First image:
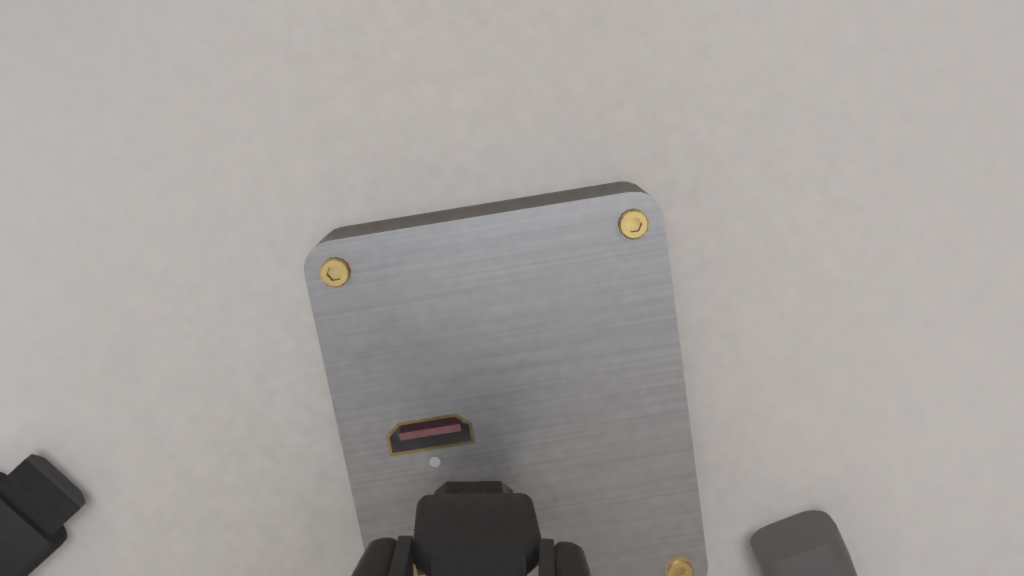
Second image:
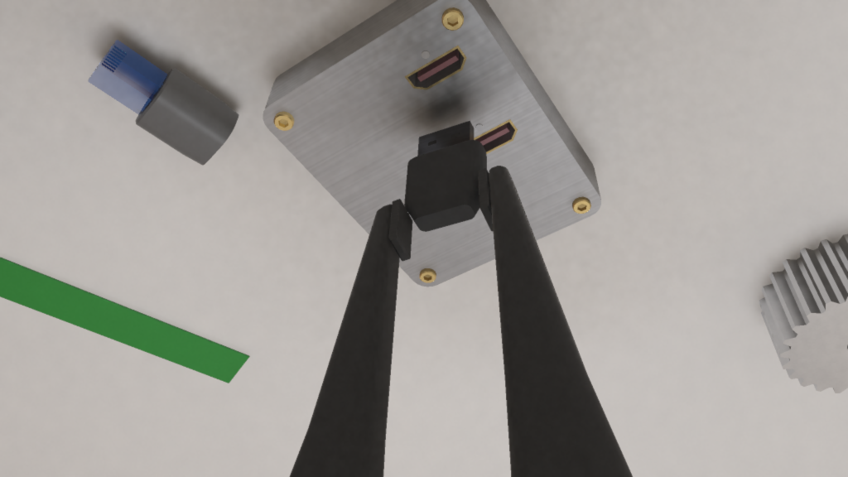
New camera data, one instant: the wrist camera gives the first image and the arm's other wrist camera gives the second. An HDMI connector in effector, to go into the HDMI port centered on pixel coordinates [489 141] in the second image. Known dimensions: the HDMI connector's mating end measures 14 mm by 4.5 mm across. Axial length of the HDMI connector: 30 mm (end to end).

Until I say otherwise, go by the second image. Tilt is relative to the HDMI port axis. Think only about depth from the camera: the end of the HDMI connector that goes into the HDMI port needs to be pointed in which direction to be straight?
Away from the camera
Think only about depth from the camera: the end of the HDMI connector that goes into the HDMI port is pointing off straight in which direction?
Toward the camera
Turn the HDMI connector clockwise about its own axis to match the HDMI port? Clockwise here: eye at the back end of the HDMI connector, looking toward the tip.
No
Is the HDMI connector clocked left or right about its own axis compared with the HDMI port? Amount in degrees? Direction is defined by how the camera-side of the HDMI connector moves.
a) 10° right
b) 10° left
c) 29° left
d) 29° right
a
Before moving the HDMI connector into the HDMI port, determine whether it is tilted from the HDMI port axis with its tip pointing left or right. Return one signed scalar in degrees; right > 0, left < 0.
+1
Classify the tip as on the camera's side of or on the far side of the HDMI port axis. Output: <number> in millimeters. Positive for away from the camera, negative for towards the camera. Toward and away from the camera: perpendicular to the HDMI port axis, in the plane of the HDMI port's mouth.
-5.7
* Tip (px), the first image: [473, 492]
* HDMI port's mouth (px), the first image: [429, 433]
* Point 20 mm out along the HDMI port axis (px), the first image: [420, 481]
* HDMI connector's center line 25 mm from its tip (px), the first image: [477, 553]
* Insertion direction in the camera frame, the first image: [-0.02, -0.22, 0.97]
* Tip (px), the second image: [447, 134]
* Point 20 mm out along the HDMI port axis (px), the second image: [492, 188]
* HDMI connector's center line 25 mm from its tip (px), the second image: [445, 204]
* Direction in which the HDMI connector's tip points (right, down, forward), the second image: [0.04, -0.73, 0.68]
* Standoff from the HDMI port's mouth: 4.8 mm
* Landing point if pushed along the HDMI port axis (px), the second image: [447, 124]
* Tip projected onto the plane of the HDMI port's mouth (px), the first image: [474, 481]
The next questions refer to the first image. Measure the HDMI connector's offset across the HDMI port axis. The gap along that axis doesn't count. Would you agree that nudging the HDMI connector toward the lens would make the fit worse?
No
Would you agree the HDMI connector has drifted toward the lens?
No
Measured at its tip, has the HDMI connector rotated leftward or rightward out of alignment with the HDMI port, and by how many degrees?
Leftward, 2°
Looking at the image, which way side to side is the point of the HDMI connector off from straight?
Left
